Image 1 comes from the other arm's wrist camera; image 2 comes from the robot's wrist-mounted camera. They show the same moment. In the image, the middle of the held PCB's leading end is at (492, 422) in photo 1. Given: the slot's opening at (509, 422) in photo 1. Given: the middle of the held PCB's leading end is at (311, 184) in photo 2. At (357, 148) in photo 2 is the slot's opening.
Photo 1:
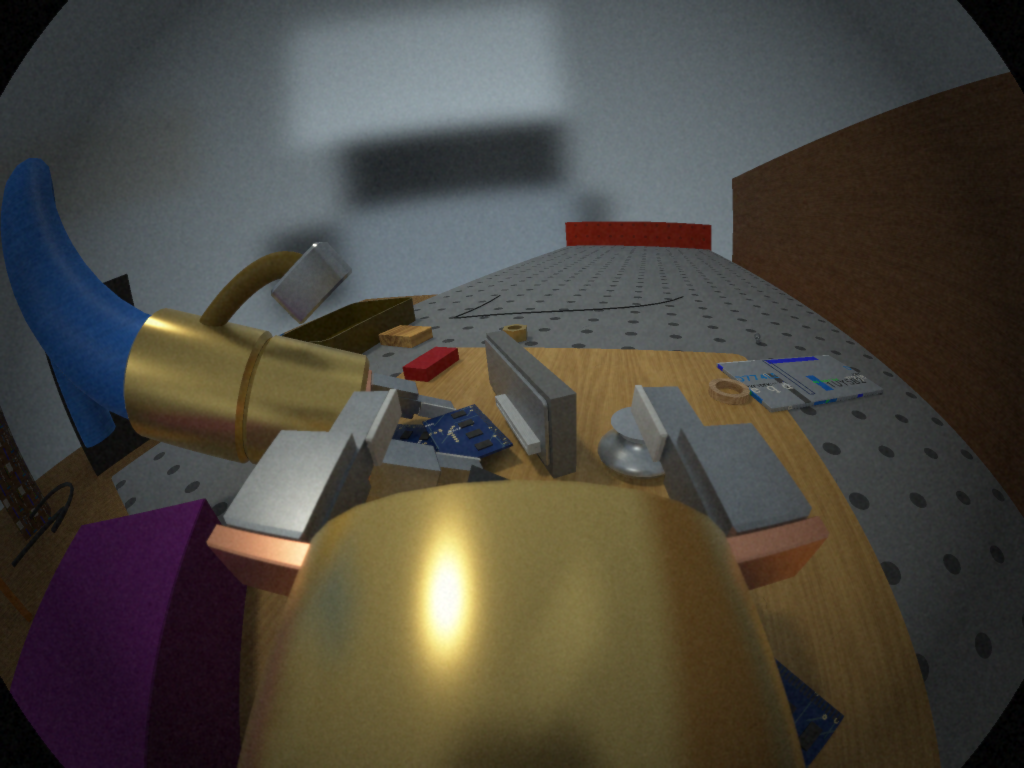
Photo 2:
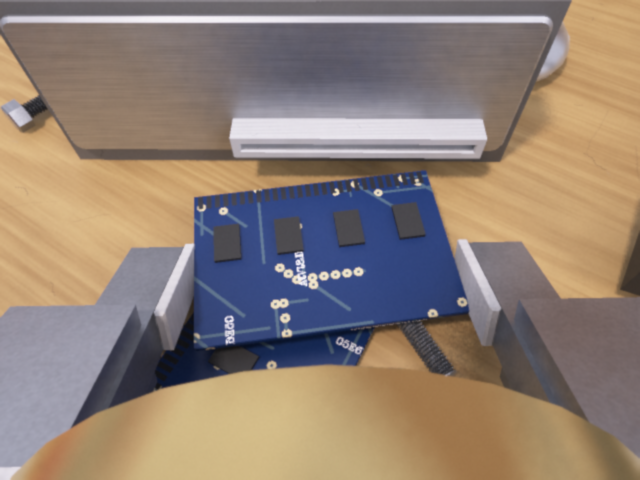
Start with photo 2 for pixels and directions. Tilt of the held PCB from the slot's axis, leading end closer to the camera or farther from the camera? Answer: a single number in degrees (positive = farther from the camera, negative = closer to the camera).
-2
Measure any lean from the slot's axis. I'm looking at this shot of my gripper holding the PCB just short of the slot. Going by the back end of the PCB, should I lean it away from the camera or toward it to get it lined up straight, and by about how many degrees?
Toward the camera, 2°
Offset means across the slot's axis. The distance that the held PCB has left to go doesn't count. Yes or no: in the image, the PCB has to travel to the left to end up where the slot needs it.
No
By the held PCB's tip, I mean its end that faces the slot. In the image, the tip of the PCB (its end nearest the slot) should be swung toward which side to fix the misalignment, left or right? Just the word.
right
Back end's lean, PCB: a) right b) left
a
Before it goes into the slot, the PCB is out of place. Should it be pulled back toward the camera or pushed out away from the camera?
Pulled back
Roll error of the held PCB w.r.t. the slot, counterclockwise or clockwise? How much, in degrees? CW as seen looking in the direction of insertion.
0°
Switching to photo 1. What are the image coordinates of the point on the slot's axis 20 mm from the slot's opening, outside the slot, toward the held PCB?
(477, 430)
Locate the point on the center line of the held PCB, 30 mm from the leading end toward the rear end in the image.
(447, 438)
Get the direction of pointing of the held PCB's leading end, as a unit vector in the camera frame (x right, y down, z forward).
[0.88, -0.29, 0.37]
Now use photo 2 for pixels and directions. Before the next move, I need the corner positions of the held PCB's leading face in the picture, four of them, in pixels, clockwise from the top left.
(197, 196), (422, 170), (421, 174), (198, 200)
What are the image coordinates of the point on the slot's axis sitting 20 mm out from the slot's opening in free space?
(359, 213)
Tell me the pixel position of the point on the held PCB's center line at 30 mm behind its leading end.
(329, 294)
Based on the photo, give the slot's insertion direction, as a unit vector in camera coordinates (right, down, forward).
[0.02, -0.84, 0.54]
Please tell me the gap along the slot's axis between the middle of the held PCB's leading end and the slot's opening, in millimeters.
8 mm
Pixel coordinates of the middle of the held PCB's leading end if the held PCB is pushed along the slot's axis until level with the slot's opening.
(312, 159)
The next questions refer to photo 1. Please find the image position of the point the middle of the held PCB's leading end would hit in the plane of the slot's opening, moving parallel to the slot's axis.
(505, 419)
